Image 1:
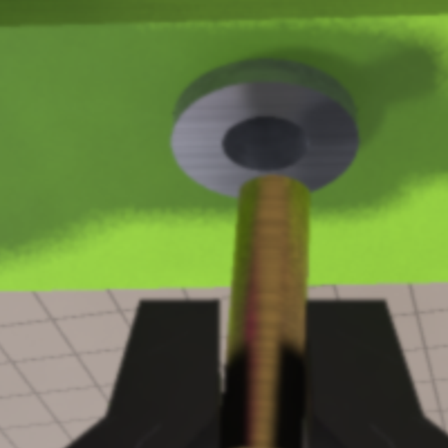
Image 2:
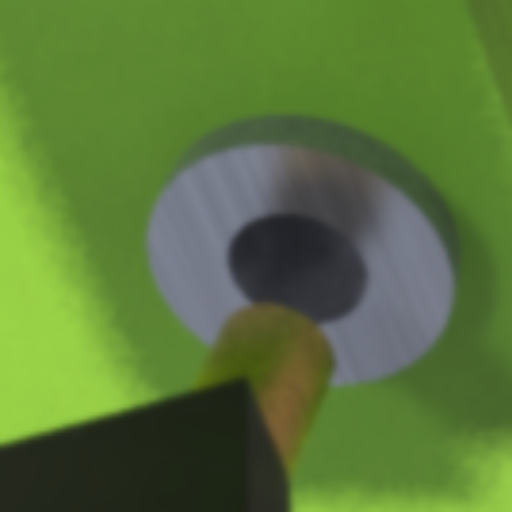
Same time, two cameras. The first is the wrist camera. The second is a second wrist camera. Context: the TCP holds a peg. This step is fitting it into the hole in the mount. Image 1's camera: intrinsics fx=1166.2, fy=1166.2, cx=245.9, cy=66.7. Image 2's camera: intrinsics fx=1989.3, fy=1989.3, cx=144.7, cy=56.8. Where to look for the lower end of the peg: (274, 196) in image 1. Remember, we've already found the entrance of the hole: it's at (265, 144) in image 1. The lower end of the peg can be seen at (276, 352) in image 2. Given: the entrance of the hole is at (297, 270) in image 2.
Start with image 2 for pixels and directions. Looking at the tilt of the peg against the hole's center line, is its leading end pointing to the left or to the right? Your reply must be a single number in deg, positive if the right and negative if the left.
+4
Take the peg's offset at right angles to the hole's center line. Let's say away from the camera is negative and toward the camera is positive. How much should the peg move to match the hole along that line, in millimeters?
+0.9 mm
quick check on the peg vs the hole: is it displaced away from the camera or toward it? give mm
away from the camera, 0.9 mm
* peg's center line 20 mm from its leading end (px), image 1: (266, 343)
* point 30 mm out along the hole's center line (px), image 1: (268, 353)
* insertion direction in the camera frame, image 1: [0.00, -0.73, 0.68]
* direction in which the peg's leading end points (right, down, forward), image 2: [0.34, -0.52, 0.79]
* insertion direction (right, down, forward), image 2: [0.28, -0.56, 0.78]
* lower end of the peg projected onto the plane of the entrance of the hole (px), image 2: (300, 280)
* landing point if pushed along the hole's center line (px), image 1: (273, 144)
